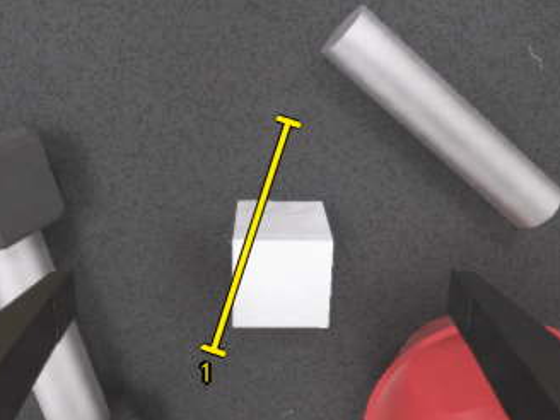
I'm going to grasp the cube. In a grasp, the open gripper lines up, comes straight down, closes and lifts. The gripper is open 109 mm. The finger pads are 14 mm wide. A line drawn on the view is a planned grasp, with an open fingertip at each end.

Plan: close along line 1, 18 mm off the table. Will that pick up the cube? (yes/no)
yes
